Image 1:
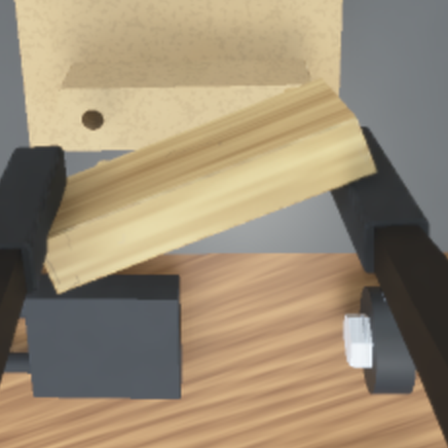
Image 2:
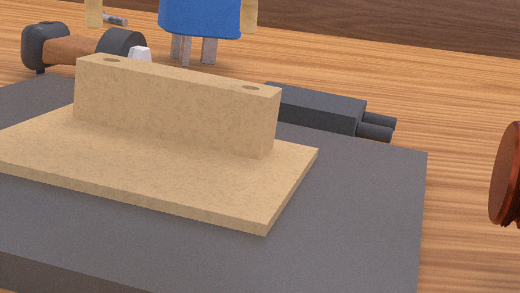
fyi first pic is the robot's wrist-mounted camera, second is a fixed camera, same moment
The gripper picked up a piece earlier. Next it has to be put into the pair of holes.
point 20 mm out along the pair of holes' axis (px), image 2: (186, 8)
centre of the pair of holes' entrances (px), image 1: (185, 118)
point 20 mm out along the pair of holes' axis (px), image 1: (182, 154)
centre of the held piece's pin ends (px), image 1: (198, 134)
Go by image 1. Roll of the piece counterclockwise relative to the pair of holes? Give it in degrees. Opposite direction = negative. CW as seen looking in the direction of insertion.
20
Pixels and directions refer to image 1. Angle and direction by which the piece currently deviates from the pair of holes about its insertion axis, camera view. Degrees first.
20° counterclockwise
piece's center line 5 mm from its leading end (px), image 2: (172, 13)
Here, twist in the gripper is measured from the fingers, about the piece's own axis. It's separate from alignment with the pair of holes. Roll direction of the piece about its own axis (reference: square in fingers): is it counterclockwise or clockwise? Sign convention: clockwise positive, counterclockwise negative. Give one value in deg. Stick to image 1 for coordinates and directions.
-18
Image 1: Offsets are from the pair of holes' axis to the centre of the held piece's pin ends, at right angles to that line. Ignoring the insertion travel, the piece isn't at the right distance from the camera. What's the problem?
It's too close to the camera.
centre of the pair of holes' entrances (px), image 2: (179, 73)
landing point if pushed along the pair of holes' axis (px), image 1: (199, 111)
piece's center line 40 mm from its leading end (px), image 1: (202, 192)
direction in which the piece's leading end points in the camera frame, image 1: [0.01, -0.18, 0.98]
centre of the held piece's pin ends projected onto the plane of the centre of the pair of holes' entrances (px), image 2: (167, 72)
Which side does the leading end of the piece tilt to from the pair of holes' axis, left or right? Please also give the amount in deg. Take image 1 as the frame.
left, 2°
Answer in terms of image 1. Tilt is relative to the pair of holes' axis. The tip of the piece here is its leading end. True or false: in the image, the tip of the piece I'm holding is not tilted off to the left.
False
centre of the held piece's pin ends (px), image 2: (172, 29)
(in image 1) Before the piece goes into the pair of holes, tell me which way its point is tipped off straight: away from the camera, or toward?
Away
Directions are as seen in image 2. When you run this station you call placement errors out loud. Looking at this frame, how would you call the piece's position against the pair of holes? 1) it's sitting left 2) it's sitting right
1
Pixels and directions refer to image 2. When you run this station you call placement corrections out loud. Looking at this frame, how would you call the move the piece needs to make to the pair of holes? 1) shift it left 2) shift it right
2
